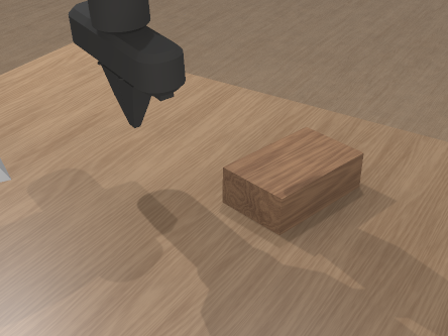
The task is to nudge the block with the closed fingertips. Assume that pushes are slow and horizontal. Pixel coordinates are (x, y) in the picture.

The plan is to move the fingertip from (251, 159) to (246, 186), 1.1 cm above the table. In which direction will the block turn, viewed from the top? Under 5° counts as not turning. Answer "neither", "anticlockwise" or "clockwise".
anticlockwise
